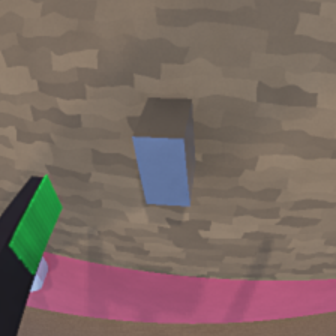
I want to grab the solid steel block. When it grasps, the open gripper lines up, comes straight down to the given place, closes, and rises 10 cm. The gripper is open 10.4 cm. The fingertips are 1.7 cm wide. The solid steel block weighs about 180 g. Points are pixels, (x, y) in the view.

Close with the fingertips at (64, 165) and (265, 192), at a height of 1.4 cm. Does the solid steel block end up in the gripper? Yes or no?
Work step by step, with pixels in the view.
Way in: clear.
The fingers overlap it by 1.5 cm from their tips.
Width at the pads: 2.0 cm
Once gripped, the pads press on it head-on.
Weight: about 180 g
Center of mass: (168, 152), 1.8 cm horizontally from the middle of where it's gripped
The pads can hold that.
Answer: Yes
